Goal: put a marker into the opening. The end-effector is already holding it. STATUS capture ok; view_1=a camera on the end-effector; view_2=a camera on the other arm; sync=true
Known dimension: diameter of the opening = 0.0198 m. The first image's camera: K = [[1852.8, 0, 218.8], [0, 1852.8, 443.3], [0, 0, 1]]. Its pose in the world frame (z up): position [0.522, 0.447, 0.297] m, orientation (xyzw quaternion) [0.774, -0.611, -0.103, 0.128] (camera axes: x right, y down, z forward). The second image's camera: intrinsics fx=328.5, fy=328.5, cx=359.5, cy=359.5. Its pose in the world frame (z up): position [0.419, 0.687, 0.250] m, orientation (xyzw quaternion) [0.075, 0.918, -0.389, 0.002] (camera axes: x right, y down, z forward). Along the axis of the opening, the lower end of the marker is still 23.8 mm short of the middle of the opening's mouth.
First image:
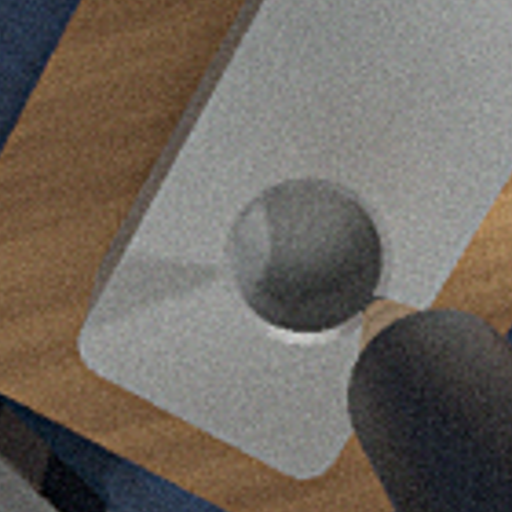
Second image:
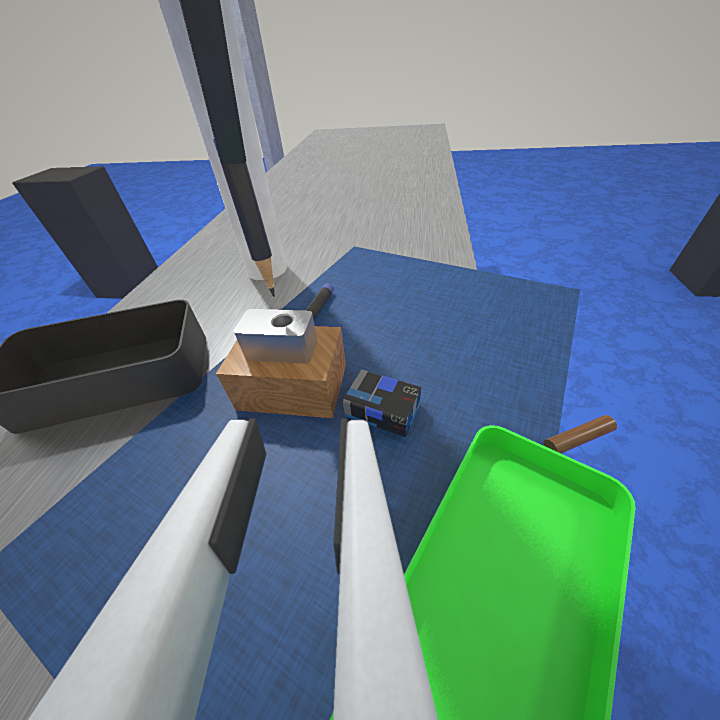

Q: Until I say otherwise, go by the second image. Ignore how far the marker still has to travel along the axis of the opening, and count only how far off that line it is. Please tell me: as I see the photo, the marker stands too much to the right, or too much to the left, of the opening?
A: Too much to the left
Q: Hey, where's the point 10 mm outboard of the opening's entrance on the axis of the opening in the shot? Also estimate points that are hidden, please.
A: (279, 311)
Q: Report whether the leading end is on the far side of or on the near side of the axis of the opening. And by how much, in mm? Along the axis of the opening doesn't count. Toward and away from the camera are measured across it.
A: Far side, 6.3 mm
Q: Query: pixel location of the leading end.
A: (273, 296)
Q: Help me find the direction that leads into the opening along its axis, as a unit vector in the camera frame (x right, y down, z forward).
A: [0.06, 0.71, 0.70]
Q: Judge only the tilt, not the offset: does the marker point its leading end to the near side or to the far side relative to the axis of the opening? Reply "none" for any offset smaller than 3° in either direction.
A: Near side
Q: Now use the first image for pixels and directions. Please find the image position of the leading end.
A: (370, 301)
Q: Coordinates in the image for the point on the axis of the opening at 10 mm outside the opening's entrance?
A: (311, 281)
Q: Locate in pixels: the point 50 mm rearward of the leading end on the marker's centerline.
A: (460, 431)
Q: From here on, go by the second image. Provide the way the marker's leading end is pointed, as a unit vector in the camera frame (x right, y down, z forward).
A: [0.10, 0.77, 0.63]
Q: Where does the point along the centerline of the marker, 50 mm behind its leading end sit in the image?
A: (257, 243)
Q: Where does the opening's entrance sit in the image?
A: (282, 320)
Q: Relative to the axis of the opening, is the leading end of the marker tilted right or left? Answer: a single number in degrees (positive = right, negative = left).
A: 1
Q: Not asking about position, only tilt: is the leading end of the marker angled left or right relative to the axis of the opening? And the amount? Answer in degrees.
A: Right, 1°
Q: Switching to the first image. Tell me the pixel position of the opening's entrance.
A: (307, 262)
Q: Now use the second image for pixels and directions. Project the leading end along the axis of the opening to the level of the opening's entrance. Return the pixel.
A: (279, 317)
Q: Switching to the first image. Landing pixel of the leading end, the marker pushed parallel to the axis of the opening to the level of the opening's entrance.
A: (356, 255)
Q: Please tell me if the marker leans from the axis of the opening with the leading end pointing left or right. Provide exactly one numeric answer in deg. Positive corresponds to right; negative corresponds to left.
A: -5
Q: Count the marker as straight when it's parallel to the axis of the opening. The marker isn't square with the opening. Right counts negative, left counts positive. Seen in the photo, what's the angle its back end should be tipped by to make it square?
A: 5°
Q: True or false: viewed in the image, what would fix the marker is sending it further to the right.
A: False
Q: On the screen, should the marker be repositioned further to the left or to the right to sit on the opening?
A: It should be repositioned further to the left.
